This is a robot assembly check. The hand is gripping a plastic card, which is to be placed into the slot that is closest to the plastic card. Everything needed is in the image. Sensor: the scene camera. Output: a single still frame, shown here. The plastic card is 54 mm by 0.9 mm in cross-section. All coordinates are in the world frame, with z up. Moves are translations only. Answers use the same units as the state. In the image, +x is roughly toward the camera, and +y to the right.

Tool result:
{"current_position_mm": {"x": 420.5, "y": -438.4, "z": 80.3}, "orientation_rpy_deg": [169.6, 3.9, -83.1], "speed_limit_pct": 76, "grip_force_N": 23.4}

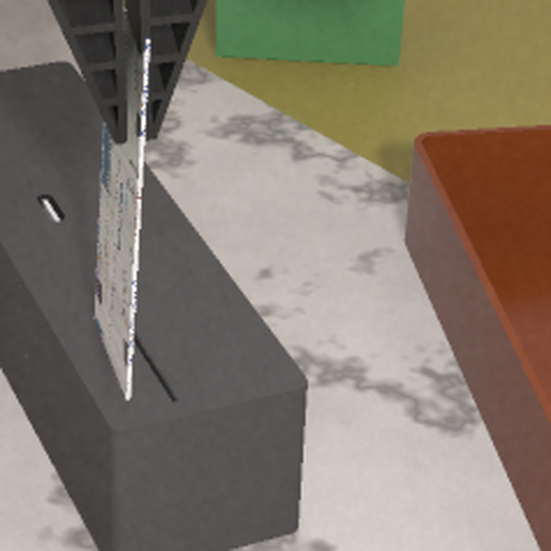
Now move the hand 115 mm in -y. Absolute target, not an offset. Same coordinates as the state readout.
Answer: {"x": 420.5, "y": -553.4, "z": 80.3}
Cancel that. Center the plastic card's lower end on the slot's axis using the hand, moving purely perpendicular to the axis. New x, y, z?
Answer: {"x": 399.6, "y": -431.4, "z": 80.3}
